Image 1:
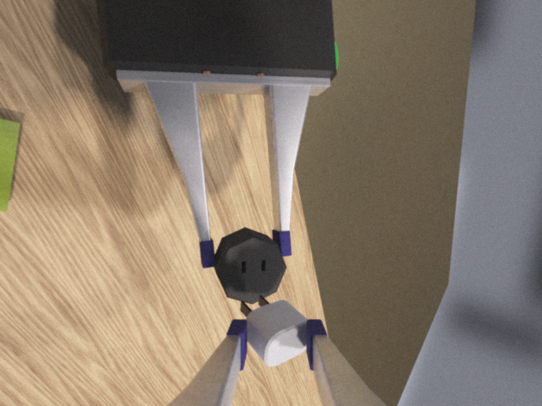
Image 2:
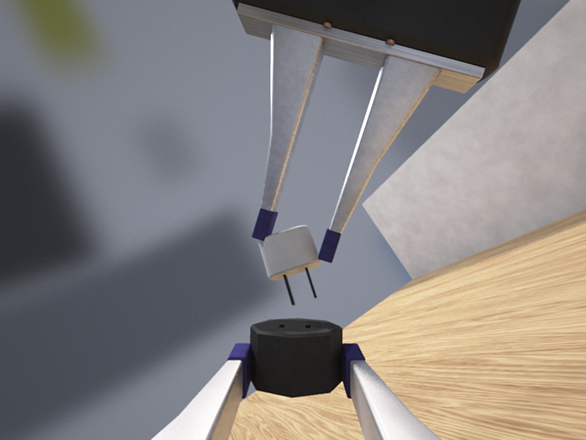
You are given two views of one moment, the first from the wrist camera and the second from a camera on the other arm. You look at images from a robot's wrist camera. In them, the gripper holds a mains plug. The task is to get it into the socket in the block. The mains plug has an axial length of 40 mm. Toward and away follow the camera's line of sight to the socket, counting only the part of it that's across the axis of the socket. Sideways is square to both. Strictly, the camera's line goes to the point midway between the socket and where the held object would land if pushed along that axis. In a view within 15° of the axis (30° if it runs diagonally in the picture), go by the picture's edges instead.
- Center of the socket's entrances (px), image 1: (253, 266)
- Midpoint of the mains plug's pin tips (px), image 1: (250, 302)
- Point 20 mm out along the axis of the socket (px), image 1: (261, 278)
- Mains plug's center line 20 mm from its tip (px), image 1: (269, 321)
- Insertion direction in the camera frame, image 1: [-0.29, -0.15, 0.94]
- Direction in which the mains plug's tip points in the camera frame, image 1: [-0.58, -0.29, 0.76]
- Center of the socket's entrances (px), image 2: (294, 326)
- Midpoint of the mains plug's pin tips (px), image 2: (304, 301)
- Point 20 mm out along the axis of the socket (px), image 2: (295, 284)
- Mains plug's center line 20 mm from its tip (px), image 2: (294, 267)
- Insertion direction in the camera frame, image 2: [-0.01, 0.99, -0.12]
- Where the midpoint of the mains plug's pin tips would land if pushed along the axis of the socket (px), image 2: (304, 319)
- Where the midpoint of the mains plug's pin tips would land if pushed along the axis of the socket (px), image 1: (247, 295)
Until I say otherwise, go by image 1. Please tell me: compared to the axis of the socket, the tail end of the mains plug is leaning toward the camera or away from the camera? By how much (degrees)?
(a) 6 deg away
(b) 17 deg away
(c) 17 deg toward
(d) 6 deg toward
b
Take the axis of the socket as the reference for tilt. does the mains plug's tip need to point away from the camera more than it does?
yes
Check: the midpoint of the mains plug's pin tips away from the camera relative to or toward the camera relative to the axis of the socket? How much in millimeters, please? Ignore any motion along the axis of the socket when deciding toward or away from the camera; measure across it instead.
14.6 mm away
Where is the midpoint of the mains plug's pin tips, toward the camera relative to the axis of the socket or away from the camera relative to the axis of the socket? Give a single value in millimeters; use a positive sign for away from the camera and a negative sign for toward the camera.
+14.6
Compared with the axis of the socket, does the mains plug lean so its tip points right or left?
Left
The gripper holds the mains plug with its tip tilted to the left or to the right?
The tip is tilted to the left.
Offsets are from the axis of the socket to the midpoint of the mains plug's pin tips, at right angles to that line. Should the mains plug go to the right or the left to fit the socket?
It should go to the right.
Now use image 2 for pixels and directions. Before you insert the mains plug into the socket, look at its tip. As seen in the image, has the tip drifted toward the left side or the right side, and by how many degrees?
The right side, 18 degrees
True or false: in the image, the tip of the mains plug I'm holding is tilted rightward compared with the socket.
True
